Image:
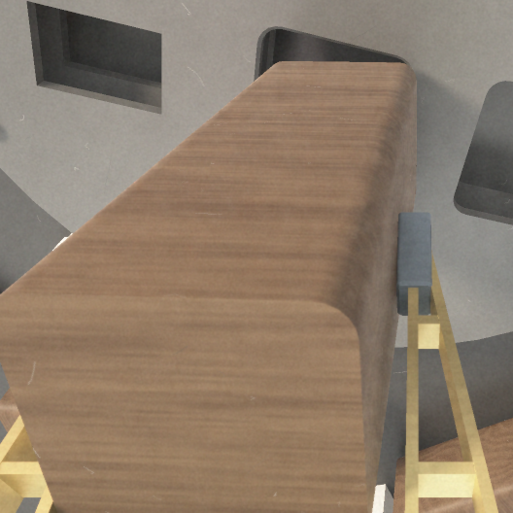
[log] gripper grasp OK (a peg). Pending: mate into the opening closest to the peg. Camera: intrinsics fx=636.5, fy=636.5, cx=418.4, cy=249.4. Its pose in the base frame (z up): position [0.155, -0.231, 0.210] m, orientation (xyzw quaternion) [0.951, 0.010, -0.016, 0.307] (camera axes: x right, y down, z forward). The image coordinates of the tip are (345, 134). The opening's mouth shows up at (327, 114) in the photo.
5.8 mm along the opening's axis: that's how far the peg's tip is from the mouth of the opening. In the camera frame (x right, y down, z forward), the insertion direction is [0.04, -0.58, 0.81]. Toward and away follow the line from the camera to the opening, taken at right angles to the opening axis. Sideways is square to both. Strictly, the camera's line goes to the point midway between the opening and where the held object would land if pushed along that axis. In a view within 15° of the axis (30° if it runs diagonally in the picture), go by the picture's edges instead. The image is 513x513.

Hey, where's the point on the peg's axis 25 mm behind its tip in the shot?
(330, 164)
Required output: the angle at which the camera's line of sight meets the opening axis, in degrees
25.8
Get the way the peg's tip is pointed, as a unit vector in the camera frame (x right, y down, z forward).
[0.05, -0.47, 0.88]
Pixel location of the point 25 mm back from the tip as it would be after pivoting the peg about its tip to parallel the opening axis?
(332, 176)
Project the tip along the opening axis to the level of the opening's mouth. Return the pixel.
(347, 126)
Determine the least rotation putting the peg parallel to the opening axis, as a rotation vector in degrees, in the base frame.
[8, 1, 0]
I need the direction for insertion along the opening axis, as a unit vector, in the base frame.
[0.00, 0.00, -1.00]
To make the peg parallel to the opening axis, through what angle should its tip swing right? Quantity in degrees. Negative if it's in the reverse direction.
-3.5
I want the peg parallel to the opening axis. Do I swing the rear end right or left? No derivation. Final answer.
right
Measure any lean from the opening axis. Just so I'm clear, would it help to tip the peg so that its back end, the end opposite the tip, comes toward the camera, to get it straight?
No
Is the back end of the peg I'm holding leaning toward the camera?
Yes.
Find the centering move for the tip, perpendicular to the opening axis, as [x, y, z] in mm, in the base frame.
[-5.7, 3.5, 0.0]
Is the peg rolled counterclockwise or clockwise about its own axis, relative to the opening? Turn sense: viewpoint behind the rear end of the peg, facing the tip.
counterclockwise
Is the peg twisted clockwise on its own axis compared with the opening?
no
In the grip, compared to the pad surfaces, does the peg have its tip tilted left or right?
right
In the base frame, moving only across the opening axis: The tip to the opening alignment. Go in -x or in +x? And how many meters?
0.006 m -x
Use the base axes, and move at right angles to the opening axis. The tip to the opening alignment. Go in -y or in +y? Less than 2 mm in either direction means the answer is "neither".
+y
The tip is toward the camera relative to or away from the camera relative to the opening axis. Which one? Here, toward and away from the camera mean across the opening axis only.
away
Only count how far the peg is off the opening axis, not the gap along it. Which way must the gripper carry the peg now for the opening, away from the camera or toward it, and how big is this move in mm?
Toward the camera, 1 mm.
